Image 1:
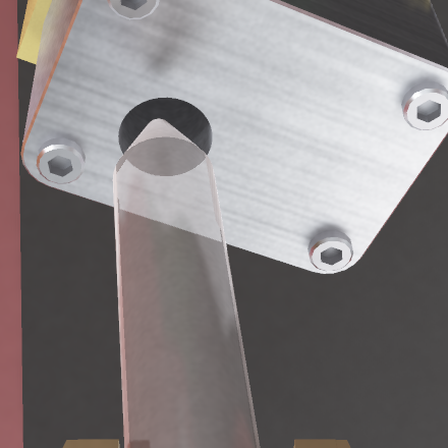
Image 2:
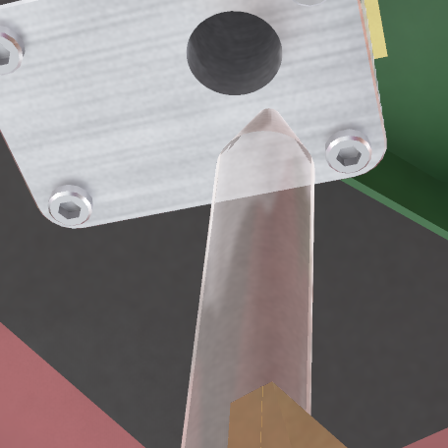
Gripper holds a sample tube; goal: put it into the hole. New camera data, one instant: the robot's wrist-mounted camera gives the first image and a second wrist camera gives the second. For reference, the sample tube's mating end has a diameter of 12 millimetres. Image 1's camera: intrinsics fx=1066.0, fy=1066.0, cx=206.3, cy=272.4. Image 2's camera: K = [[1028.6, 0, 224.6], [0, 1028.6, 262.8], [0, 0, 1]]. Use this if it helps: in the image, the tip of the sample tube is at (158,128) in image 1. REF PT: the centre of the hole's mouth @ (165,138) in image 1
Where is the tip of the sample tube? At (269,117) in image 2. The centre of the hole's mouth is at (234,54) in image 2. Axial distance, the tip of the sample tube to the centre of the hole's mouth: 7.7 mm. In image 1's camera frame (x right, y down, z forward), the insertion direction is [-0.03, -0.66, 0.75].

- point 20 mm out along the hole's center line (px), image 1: (166,231)
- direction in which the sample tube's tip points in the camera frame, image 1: [-0.09, -0.65, 0.75]
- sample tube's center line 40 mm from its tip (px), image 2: (252,352)
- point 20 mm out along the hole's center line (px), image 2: (231,143)
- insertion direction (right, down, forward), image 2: [0.03, -0.67, 0.74]
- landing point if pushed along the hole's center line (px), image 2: (268,85)
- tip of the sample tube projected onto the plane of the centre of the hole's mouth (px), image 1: (158,96)

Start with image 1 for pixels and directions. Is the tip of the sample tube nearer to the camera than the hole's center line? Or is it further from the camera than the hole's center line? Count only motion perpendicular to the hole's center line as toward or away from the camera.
nearer

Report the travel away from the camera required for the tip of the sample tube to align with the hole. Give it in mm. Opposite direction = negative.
6.5

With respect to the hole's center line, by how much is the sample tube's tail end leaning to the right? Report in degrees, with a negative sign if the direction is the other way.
3

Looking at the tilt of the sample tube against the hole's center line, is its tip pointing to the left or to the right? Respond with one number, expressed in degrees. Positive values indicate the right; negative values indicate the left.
-3

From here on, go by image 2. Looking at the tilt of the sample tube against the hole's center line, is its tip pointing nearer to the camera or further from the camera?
nearer

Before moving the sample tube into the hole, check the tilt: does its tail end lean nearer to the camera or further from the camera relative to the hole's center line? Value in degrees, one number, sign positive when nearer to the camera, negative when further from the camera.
-2
